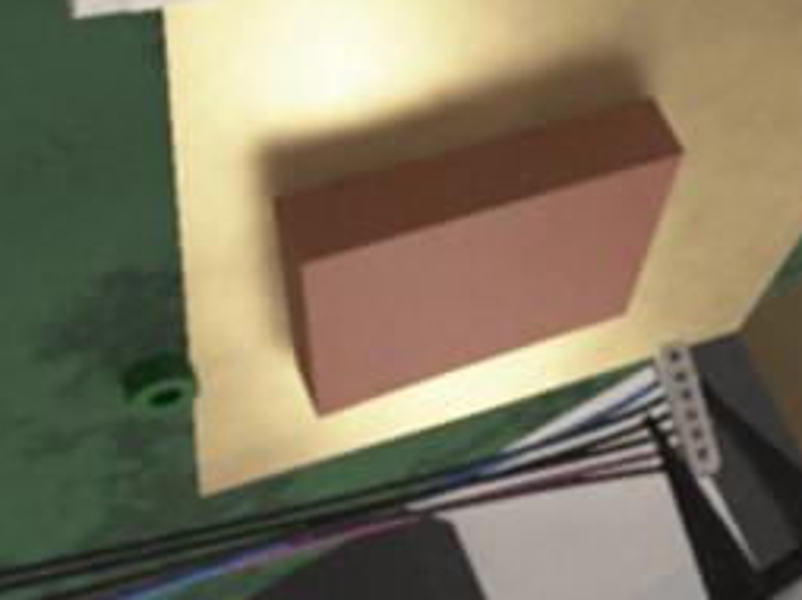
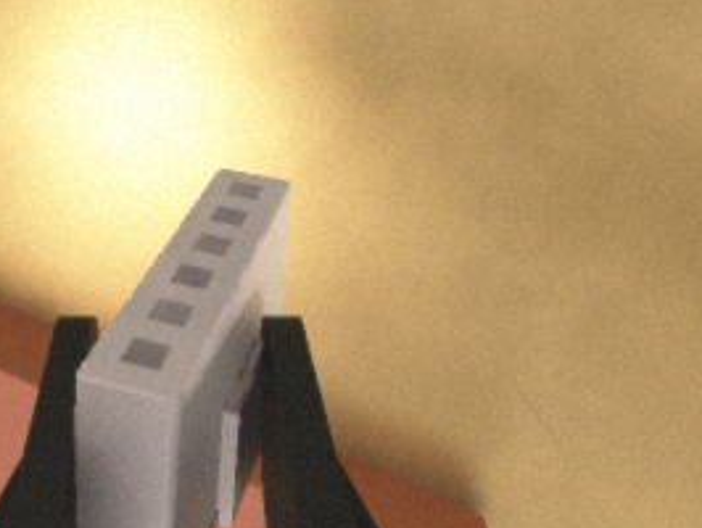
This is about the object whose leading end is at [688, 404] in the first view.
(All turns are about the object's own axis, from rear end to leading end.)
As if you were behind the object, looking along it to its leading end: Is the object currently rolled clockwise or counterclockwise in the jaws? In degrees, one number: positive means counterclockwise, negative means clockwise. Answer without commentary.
19

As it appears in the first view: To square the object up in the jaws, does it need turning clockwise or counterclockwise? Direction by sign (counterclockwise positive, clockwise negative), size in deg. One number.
19

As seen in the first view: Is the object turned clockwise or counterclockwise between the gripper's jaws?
Clockwise

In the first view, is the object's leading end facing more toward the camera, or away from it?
Toward

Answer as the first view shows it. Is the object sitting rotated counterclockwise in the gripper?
No
